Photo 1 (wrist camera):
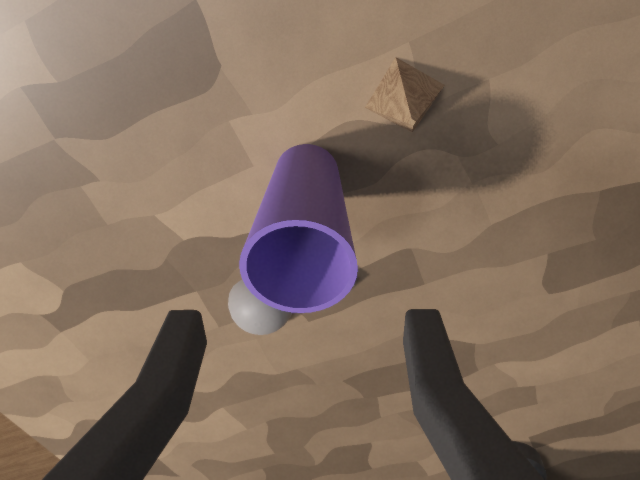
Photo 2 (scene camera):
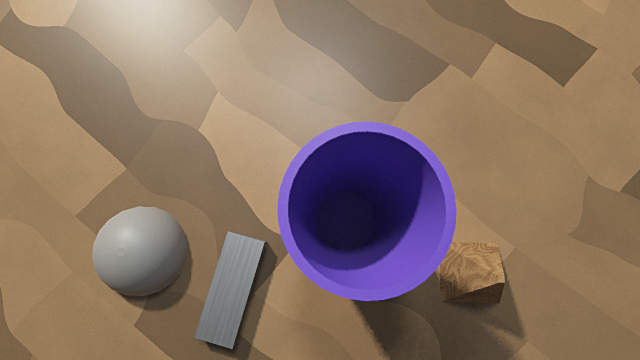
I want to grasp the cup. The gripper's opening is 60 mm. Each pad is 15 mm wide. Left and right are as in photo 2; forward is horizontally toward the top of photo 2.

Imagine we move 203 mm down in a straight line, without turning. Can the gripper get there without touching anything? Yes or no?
No
